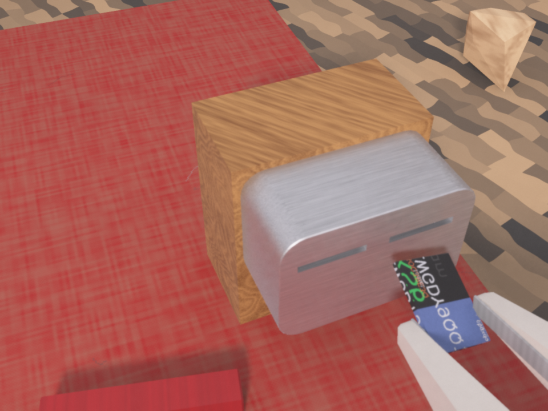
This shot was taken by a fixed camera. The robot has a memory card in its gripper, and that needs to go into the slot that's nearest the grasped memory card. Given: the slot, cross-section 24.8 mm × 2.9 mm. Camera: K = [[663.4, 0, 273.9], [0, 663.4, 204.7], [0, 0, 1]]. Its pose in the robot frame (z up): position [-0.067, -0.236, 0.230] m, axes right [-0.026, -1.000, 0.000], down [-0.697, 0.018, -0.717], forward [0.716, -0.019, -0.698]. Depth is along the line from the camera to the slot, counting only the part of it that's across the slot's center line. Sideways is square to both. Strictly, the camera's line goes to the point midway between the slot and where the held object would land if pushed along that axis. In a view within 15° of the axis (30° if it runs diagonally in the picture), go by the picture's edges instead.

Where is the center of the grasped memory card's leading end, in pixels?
(421, 258)
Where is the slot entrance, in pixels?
(421, 229)
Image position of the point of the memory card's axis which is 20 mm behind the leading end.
(446, 313)
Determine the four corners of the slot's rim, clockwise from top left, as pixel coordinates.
(389, 237), (453, 216), (451, 222), (388, 243)
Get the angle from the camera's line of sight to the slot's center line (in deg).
58
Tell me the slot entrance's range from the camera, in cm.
22.9 cm
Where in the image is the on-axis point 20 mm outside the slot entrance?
(455, 271)
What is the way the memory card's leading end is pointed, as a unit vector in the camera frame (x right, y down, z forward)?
[-0.33, -0.86, 0.39]
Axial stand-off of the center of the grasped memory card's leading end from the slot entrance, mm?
7.3 mm
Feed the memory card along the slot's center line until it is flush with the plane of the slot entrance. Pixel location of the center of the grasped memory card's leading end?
(409, 243)
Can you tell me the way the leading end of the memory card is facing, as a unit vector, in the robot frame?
[0.89, 0.30, 0.35]
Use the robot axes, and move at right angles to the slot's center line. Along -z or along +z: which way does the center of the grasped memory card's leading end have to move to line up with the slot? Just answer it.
+z
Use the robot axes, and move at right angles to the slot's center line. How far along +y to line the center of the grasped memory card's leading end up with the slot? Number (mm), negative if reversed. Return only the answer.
-3.5
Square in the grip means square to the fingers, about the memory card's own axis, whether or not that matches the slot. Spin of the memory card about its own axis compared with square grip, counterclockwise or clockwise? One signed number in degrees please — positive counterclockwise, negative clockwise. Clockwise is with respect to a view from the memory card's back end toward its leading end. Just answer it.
-19
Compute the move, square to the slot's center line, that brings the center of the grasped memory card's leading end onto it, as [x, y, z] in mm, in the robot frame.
[1.4, -3.5, 5.3]
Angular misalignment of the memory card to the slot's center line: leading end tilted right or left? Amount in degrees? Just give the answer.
13° right
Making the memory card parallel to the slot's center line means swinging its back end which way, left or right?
Right
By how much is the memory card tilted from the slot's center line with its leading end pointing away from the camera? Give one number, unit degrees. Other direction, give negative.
-16
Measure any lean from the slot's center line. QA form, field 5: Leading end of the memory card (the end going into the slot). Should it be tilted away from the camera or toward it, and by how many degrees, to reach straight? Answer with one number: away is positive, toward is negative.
16°
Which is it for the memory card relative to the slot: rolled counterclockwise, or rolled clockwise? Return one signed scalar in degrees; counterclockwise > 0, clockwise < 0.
-19
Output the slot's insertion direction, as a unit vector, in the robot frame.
[0.93, 0.37, 0.00]
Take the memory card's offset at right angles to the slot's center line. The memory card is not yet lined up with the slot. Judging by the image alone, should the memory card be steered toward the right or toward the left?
Toward the right
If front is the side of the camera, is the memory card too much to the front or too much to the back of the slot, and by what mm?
Too much to the back, 2.4 mm.
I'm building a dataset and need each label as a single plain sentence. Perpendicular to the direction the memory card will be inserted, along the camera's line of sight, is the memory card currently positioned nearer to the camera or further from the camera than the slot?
It is positioned further from the camera.
